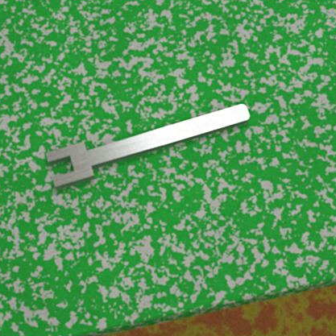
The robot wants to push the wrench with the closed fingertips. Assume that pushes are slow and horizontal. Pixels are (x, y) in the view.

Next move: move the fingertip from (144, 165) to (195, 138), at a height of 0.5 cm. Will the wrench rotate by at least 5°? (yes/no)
no
